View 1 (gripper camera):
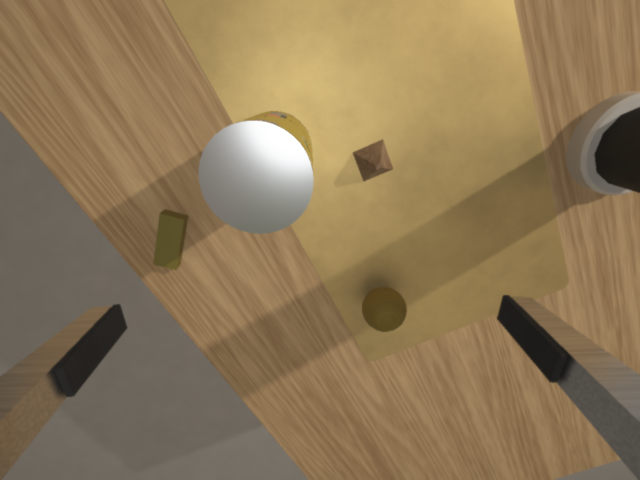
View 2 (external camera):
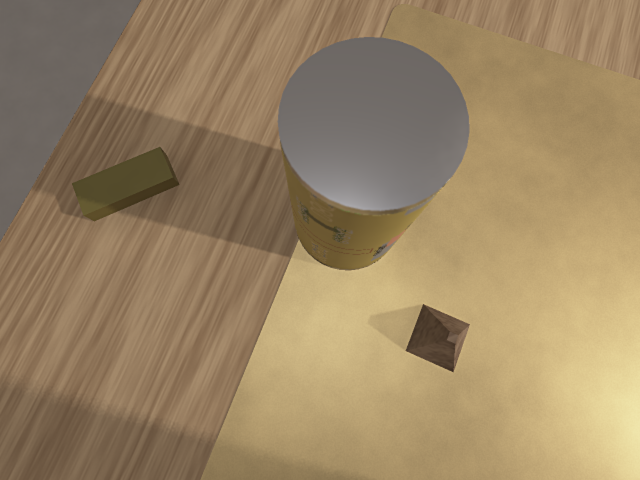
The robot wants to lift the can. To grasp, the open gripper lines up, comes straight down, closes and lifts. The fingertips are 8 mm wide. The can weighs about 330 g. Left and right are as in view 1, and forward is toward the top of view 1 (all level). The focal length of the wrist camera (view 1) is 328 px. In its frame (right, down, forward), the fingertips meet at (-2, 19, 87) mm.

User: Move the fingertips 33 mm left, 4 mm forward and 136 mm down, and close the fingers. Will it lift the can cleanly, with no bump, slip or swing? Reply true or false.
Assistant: true
